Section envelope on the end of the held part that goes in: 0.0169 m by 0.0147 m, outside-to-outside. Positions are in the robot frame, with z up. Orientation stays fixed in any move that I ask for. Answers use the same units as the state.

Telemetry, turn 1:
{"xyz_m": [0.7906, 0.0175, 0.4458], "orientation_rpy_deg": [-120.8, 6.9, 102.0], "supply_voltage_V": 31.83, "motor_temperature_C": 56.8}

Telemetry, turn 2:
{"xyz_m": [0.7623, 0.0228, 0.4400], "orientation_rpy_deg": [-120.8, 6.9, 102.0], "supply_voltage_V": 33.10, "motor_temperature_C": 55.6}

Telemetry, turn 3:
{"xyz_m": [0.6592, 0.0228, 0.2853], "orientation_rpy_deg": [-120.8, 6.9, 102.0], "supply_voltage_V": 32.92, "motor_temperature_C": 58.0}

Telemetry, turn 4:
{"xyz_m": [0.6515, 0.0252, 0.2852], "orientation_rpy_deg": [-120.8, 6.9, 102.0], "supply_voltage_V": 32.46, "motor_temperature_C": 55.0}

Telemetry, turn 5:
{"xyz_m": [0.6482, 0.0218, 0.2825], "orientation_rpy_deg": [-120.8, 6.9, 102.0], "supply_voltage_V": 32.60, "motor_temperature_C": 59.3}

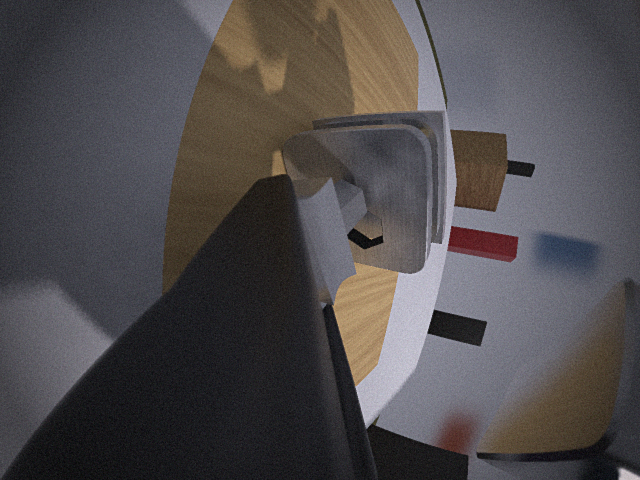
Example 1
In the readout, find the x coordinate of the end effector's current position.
0.6482 m

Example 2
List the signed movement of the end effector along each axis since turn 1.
[-0.1424, 0.0043, -0.1633]

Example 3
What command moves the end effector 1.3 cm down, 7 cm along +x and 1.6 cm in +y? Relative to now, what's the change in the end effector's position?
[0.0700, 0.0160, -0.0130]
